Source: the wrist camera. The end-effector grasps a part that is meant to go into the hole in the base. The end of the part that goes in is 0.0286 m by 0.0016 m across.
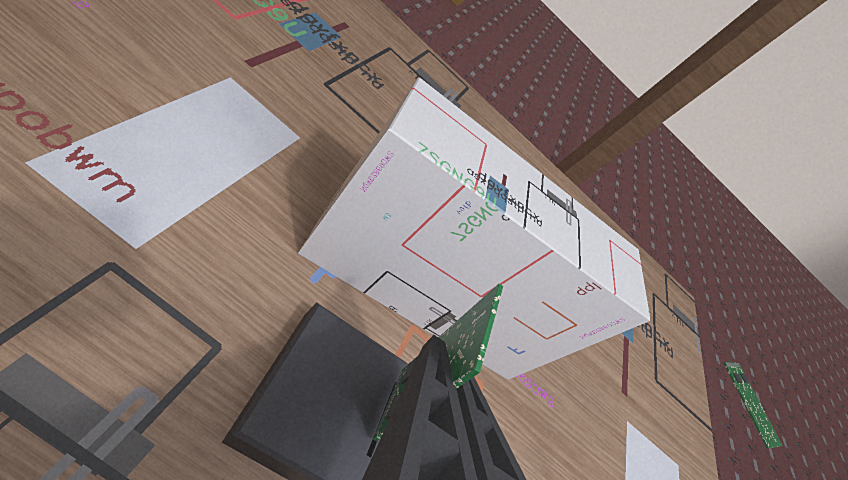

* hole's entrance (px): (383,417)
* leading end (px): (390,403)
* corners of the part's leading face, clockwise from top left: (402,369), (405,371), (376,441), (372,439)
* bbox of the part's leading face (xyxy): [372, 369, 405, 441]
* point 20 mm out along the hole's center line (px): (412,403)
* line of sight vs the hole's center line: 31°
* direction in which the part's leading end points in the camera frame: [-0.43, 0.57, 0.70]
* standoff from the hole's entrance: 3.1 mm
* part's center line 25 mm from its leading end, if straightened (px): (427,384)
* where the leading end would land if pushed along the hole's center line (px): (386,405)
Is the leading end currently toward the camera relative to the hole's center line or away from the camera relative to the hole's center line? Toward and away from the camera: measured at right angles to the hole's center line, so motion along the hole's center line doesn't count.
away
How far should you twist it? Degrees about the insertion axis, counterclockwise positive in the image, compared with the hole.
+2
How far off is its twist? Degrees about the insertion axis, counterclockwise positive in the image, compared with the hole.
-2
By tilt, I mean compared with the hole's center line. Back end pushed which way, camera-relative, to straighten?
Away from the camera.
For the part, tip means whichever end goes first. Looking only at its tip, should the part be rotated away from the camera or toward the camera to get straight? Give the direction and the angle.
Toward the camera, 6°
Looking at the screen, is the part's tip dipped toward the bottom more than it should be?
Yes
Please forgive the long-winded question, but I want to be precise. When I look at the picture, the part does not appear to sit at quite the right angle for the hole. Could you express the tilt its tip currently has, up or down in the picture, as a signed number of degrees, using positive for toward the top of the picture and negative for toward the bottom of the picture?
-5°
